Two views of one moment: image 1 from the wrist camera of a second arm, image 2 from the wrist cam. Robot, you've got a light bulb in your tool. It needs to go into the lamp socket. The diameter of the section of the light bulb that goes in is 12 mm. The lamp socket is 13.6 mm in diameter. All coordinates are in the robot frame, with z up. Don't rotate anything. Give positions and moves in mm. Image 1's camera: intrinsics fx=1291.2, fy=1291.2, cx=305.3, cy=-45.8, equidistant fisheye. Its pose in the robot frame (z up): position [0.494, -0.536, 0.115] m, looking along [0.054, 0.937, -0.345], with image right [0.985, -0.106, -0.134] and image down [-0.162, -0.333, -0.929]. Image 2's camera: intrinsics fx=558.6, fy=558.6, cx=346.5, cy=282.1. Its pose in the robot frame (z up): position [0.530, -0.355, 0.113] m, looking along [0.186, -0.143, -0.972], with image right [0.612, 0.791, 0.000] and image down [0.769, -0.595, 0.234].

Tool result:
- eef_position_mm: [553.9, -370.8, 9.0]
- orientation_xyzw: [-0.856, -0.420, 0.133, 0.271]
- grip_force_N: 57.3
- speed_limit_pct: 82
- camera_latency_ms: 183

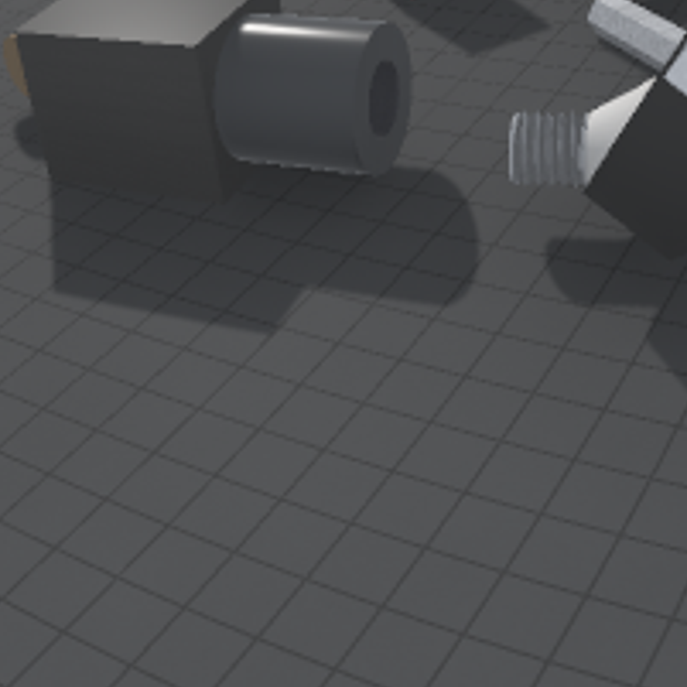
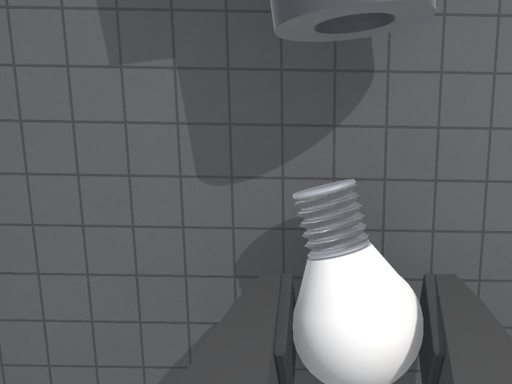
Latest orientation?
[-0.856, -0.420, 0.133, 0.271]
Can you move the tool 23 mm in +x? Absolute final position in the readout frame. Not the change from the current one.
[576.9, -370.8, 9.0]
